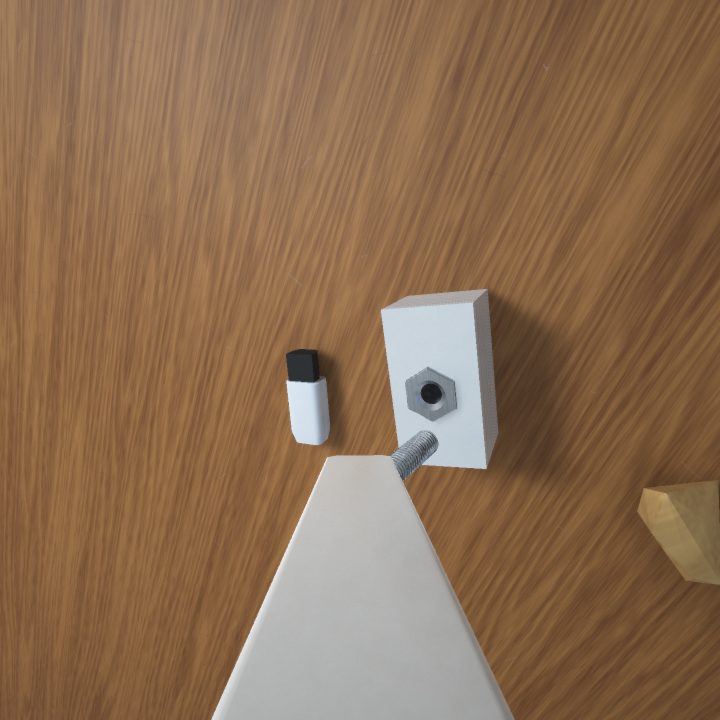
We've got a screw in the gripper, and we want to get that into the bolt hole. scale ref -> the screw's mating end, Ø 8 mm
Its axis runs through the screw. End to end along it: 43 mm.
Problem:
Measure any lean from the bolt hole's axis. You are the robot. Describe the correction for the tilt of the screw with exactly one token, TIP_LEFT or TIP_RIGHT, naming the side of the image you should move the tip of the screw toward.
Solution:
TIP_LEFT

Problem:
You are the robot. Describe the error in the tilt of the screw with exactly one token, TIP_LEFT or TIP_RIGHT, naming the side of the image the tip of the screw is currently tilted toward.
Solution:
TIP_RIGHT

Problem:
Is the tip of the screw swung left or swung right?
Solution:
It's swung right.

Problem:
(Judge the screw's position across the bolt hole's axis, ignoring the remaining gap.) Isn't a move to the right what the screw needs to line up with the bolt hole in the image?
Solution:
No

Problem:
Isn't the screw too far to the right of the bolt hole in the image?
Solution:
Yes
